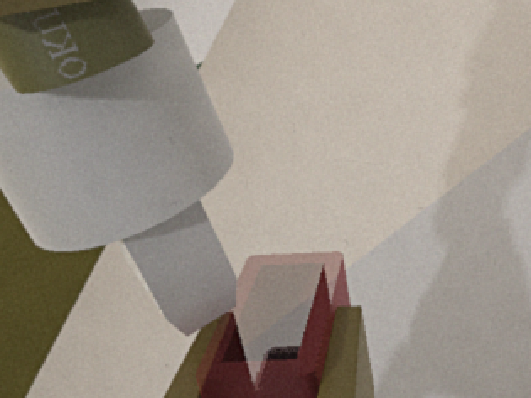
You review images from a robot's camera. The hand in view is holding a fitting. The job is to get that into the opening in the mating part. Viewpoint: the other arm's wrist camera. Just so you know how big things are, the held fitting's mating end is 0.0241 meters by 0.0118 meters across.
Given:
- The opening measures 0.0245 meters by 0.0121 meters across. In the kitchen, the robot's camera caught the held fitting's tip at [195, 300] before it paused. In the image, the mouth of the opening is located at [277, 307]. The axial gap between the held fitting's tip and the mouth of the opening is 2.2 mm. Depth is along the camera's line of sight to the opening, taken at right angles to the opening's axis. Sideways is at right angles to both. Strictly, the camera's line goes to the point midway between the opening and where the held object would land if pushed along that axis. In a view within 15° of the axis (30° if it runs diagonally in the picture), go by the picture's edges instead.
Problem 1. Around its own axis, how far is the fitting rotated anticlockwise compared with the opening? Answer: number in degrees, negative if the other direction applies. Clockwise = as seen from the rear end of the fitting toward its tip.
39

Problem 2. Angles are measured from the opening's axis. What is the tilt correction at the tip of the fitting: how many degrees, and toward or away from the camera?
5° away from the camera

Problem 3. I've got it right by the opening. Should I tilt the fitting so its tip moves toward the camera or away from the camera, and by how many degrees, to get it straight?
Tip away from the camera, 5°

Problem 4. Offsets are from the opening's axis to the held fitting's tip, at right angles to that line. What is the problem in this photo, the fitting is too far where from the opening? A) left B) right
A

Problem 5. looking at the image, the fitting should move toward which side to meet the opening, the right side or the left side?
the right side

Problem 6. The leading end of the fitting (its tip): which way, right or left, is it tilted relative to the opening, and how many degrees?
Right, 10°

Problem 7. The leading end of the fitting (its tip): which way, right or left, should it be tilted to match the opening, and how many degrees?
Left, 10°

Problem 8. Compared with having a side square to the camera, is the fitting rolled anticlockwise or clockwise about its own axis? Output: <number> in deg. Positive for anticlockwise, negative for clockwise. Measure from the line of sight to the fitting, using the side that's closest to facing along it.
5

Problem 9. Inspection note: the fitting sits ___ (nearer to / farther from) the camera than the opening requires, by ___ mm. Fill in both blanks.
Farther from, 6 mm

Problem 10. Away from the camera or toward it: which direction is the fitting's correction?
Toward the camera.
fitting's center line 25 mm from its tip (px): [132, 179]
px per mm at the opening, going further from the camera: 3.6
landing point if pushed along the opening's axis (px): [197, 309]
